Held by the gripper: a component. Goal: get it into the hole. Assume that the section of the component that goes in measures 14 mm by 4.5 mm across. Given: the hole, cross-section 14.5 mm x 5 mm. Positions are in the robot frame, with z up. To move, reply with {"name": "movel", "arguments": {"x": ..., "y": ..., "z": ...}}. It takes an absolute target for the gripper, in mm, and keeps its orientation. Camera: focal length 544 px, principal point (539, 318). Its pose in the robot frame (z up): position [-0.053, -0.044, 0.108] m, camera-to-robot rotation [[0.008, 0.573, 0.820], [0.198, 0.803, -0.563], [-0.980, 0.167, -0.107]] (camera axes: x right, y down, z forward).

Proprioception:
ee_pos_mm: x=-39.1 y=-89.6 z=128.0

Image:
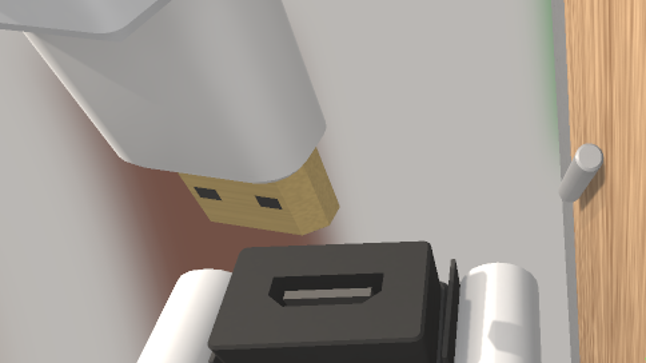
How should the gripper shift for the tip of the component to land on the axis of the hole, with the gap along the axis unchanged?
{"name": "movel", "arguments": {"x": -39.1, "y": -92.2, "z": 127.3}}
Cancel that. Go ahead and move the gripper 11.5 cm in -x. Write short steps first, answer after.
Now at x=-39.1 y=-89.6 z=128.0
Move by x=-115.0 y=0.0 z=0.0
x: -39.1 - 115.0 = -154.1
y: -89.6 + 0.0 = -89.6
z: 128.0 + 0.0 = 128.0
Final answer: {"name": "movel", "arguments": {"x": -154.1, "y": -89.6, "z": 128.0}}
